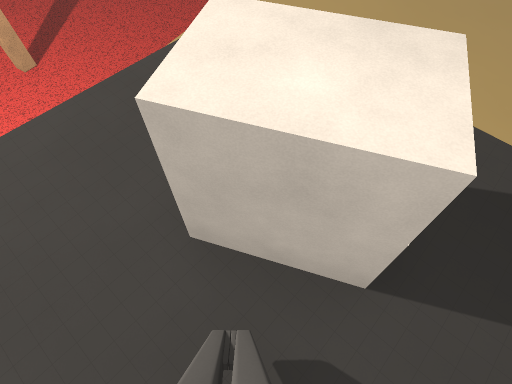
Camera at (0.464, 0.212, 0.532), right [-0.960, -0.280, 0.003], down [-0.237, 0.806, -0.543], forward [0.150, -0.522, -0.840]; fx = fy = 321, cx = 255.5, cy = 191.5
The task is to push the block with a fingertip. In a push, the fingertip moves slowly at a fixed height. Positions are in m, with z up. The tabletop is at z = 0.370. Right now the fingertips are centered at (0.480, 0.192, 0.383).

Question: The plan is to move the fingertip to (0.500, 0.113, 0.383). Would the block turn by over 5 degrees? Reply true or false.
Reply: true
